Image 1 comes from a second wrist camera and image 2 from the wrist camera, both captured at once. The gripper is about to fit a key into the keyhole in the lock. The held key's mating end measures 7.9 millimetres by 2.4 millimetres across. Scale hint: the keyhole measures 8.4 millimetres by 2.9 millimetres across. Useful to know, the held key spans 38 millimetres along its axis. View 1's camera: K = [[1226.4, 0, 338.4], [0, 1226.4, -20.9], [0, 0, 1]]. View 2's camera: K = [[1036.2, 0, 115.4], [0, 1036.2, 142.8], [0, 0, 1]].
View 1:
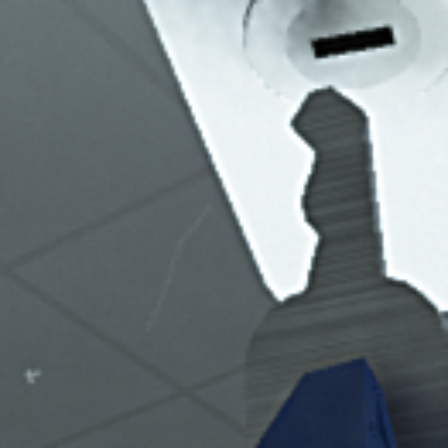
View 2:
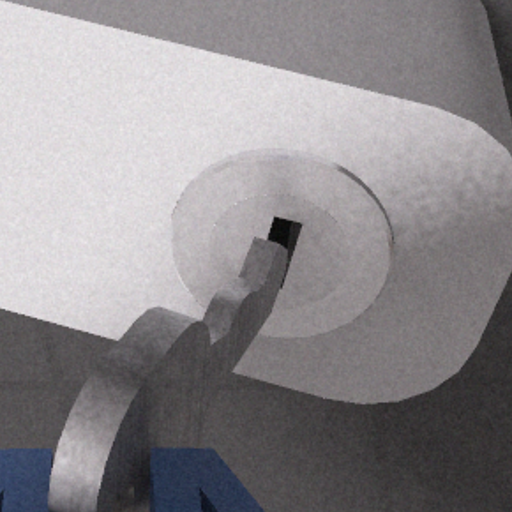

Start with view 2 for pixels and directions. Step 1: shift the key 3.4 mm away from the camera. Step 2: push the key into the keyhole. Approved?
No. Tilt the key's rear end 15° right and 3° away from the camera, pivoting on its leading end. Turn it 9° clockwise, as seen from its rear end. Then make that move, and guide it straight in.
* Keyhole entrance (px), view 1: (353, 42)
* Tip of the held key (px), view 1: (324, 93)
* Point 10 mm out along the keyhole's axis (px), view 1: (359, 116)
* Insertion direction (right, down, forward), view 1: [-0.05, -0.66, 0.75]
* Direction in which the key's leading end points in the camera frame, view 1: [-0.09, -0.84, 0.54]
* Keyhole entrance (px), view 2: (278, 253)
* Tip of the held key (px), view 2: (274, 257)
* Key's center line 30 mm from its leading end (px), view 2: (127, 462)
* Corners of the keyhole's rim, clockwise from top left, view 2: (274, 215), (303, 223), (281, 289), (254, 281)
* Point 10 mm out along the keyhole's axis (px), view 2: (269, 316)
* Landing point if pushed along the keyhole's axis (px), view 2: (279, 224)
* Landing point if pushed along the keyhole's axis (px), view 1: (321, 52)
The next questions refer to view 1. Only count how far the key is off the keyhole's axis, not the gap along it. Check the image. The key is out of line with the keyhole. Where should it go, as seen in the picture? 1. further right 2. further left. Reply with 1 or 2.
1
